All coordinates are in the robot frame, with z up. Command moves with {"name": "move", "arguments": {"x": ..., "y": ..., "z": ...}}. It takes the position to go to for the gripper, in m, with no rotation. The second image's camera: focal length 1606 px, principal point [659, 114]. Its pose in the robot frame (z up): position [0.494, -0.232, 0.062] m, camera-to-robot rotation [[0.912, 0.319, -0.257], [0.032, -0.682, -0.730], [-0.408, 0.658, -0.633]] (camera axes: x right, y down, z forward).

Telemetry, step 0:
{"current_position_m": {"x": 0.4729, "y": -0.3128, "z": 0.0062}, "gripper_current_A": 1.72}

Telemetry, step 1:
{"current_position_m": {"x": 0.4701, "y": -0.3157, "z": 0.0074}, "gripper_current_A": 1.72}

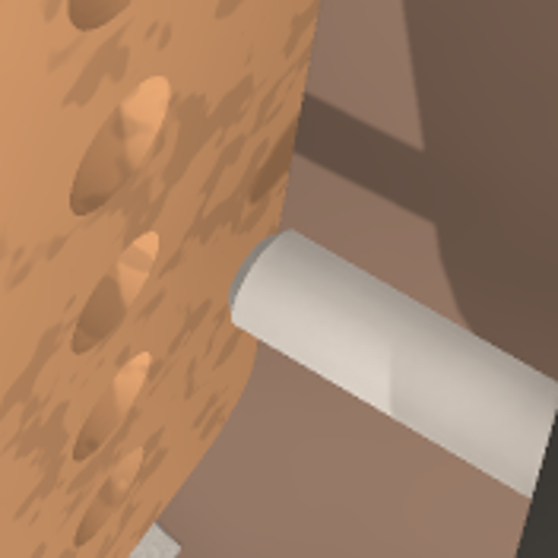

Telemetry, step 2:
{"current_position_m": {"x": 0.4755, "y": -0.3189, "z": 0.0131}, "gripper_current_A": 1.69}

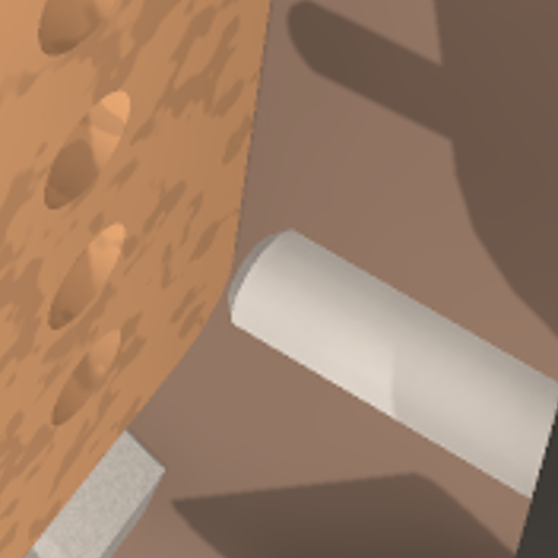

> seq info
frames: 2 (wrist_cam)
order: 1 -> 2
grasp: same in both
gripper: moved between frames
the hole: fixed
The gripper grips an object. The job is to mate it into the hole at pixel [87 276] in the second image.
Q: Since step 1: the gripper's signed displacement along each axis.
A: {"x": 0.0054, "y": -0.0032, "z": 0.0057}
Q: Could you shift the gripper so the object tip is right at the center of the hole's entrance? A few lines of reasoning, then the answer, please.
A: Now at {"x": 0.4755, "y": -0.3189, "z": 0.0131}
Move by {"x": -0.0092, "y": -0.0005, "z": 0.0045}
x: 0.4755 - 0.0092 = 0.4663
y: -0.3189 - 0.0005 = -0.3194
z: 0.0131 + 0.0045 = 0.0176
So: {"name": "move", "arguments": {"x": 0.4663, "y": -0.3194, "z": 0.0176}}
